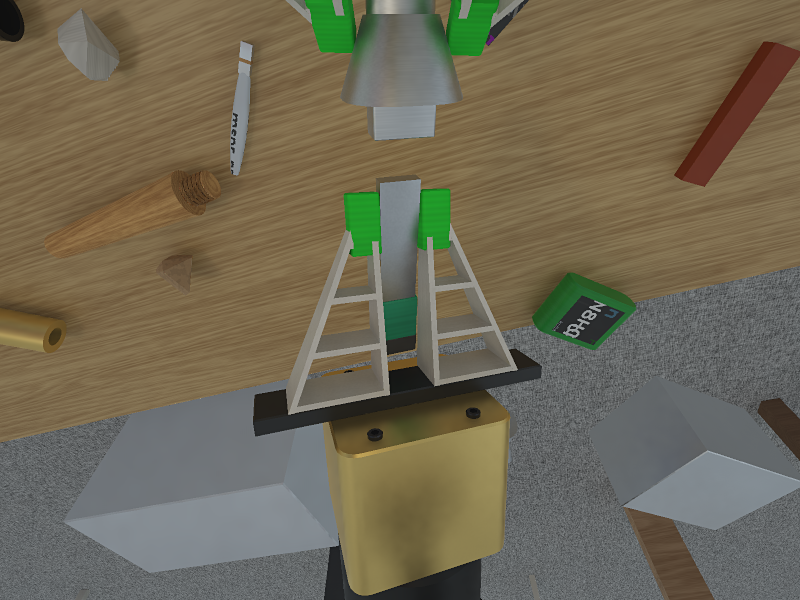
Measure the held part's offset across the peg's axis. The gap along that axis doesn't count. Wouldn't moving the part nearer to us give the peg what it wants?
Yes
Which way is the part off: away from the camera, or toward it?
away
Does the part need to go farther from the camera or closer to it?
Closer to the camera, by 5.3 mm.
